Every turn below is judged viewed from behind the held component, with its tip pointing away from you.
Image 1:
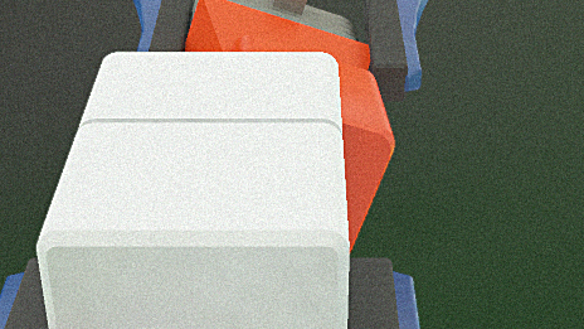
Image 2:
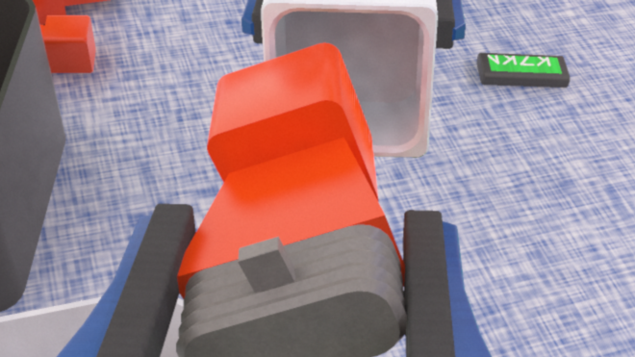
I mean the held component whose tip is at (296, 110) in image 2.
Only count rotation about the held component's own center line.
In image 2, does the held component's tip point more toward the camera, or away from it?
Away
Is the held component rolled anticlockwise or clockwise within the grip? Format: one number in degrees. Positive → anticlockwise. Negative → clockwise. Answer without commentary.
19
